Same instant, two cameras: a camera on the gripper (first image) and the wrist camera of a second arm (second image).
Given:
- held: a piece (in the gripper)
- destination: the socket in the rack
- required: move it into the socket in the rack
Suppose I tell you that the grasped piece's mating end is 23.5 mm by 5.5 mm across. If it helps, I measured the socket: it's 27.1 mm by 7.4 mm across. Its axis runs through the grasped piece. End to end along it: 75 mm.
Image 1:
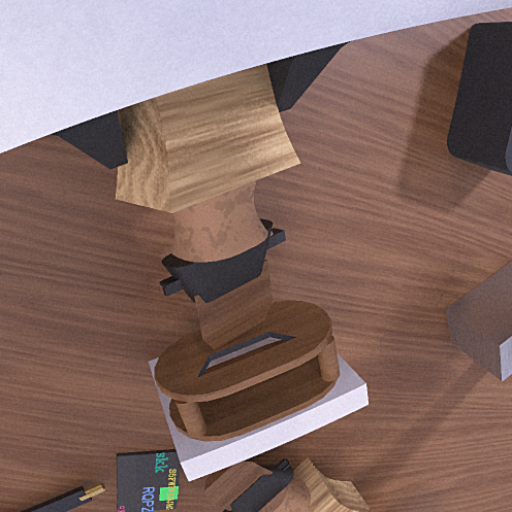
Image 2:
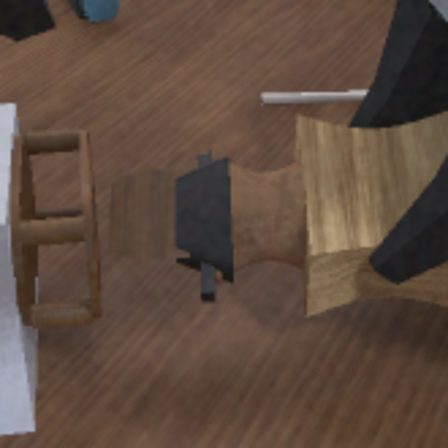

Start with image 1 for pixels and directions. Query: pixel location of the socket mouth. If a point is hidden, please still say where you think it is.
(243, 350)
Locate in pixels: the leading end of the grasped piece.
(235, 332)
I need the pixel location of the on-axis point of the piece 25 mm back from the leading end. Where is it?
(220, 244)
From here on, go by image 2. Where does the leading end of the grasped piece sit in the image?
(111, 222)
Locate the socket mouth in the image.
(94, 206)
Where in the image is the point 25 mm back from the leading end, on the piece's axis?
(227, 218)
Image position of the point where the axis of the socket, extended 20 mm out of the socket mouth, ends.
(188, 198)
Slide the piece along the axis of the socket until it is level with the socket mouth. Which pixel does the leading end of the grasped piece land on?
(95, 223)
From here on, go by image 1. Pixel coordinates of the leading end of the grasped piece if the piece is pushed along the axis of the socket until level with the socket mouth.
(238, 342)
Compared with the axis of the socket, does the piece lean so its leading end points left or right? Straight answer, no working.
left
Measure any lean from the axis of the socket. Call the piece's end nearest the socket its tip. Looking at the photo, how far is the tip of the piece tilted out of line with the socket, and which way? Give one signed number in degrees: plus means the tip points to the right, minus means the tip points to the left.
-6.0°
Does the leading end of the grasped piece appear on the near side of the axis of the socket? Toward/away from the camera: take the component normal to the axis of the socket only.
no
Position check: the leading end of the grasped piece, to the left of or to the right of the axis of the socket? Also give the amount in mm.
1 mm left
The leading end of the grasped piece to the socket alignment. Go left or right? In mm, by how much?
1 mm right
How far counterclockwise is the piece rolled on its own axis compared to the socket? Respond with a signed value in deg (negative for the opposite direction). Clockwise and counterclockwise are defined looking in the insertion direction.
22.6
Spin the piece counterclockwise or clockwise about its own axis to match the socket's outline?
clockwise
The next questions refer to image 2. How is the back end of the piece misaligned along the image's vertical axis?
Tilted down
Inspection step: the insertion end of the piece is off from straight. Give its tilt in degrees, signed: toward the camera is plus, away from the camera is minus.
-5.3°
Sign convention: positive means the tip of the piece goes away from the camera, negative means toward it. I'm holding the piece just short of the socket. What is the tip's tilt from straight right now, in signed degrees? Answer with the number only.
5.3
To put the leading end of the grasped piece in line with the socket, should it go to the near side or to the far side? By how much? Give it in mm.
2 mm to the near side
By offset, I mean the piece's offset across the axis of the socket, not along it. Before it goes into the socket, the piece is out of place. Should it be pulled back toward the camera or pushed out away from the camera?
Pulled back
